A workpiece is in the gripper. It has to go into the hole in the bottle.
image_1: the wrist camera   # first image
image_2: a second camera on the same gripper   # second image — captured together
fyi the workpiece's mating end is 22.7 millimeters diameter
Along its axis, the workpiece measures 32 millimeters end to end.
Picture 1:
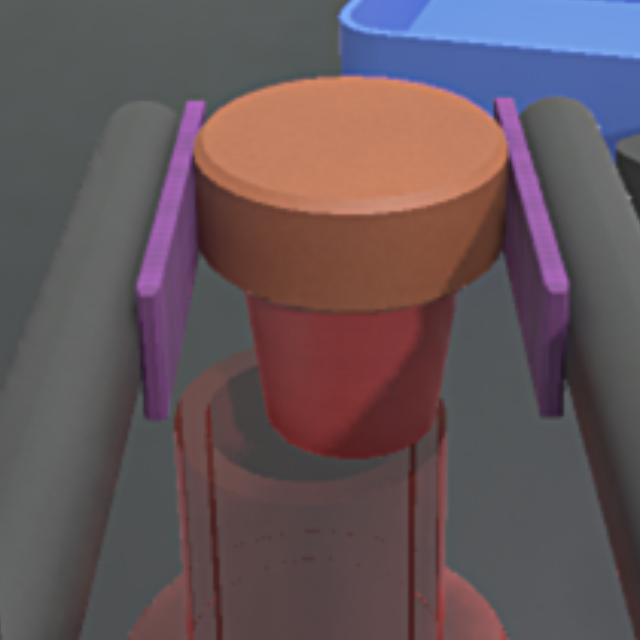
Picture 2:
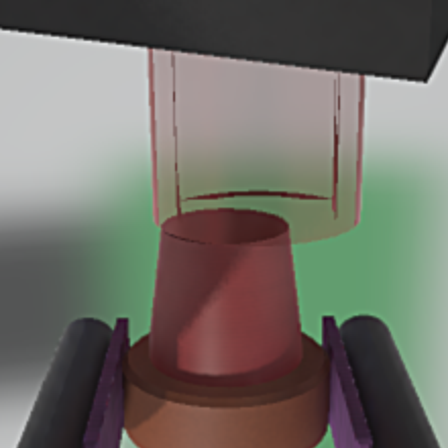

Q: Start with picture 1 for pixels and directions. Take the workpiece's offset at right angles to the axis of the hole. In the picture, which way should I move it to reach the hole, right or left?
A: left
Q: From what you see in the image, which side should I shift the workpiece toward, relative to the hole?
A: The left
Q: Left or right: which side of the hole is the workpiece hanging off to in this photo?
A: right
